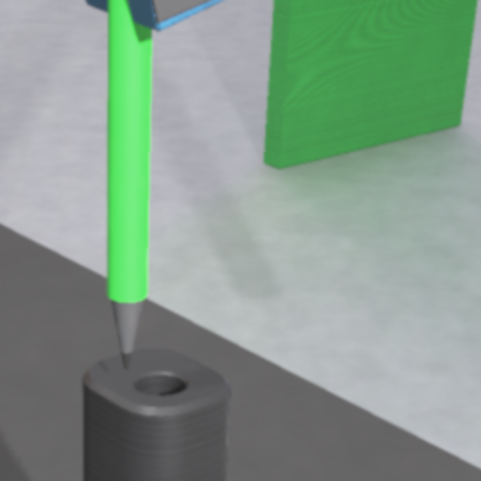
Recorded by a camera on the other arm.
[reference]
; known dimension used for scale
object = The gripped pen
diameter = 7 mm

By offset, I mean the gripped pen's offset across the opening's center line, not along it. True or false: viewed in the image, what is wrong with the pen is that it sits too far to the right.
False

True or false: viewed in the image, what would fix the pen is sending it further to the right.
True

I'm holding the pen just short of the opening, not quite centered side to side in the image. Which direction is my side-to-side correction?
Rightward.

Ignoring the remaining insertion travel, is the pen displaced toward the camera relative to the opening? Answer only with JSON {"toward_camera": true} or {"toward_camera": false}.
{"toward_camera": true}

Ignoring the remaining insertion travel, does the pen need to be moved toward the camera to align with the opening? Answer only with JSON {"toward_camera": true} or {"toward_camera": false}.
{"toward_camera": false}
